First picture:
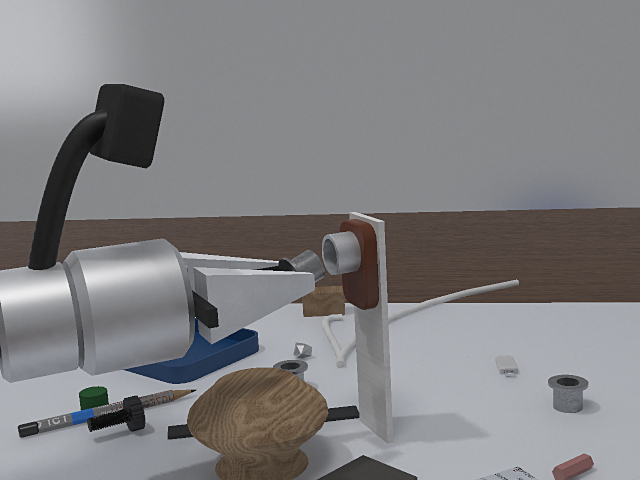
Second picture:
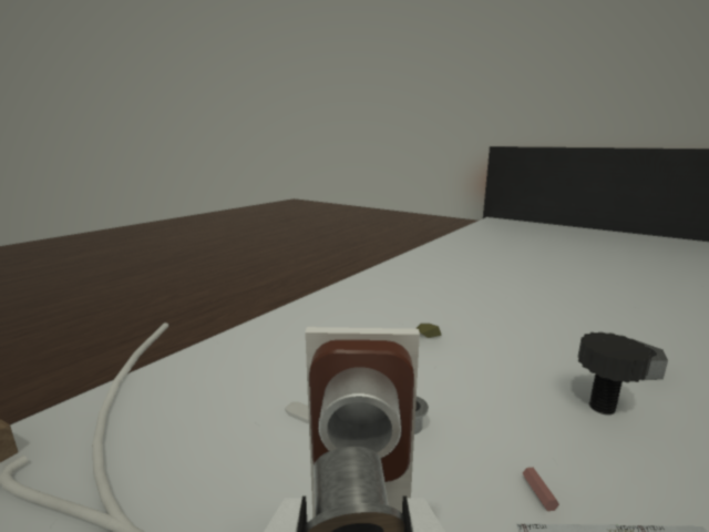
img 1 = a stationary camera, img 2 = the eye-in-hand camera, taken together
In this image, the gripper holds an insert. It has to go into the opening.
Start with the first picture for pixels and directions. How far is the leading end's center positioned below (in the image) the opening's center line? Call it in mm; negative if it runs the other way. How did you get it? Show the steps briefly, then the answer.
Leading end at [315, 263], opening at [329, 254]
Gap along the axis ≈ 9.1 mm
Pushed straight in, it lands at [328, 261]
Its miss has a component of 6.6 px toward the bottom of the picture
Scale that way ≈ 1.57 px/mm
Offset = 6.6 / 1.57 = 4.2 mm
Answer: 4.2
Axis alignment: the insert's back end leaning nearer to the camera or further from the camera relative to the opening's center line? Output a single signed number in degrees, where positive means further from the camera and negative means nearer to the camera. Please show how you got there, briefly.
Leading end at [315, 263]
10 mm back along its center line: [302, 271]
If it were straight, that would be at [300, 266]
The difference has a component of 0.4 px nearer to the camera
At about 0.57 px/mm, that's 0.4 / 0.57 = 0.7 mm
Its back end leans asin(0.7 / 10) = 4° that way, so its leading end points further from the camera
Answer: -4
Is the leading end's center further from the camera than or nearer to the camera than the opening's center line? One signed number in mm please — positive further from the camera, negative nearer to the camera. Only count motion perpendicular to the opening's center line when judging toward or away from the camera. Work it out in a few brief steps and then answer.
The first picture: leading end at [315, 263], opening at [329, 254]
The second picture: leading end at [347, 465], opening at [359, 430]
Let g be the gap along the axis, d the offset away from the first picture's camera, and s the offset downward in the first picture
s ≈ 4.2 mm
In the first picture it looks 10.2 mm out along the axis: 0.92 g + 0.39 d = 10.2
In the second picture it looks -3.3 mm across the axis (right is positive): -0.96 d + 0.28 s = -3.3
Solving: g = 9.1 mm, d = 4.7 mm
Answer: 4.7
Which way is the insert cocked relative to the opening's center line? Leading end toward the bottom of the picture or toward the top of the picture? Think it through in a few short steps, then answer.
Leading end at [315, 263]
10 mm back along its center line: [302, 271]
If it were straight, that would be at [300, 266]
The difference has a component of 5.5 px toward the bottom of the picture
At about 1.59 px/mm, that's 5.5 / 1.59 = 3.5 mm
Its back end leans asin(3.5 / 10) = 20° that way, so its leading end points toward the top of the picture
Answer: Up
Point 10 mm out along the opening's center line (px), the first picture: [315, 257]
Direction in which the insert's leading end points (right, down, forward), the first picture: [0.78, -0.46, 0.43]
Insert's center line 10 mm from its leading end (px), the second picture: [351, 500]
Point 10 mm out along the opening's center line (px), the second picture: [358, 453]
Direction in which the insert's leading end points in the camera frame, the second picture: [-0.12, -0.58, 0.80]
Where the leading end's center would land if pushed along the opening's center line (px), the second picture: [348, 443]
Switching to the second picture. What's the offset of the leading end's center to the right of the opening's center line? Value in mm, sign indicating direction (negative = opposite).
-3.2
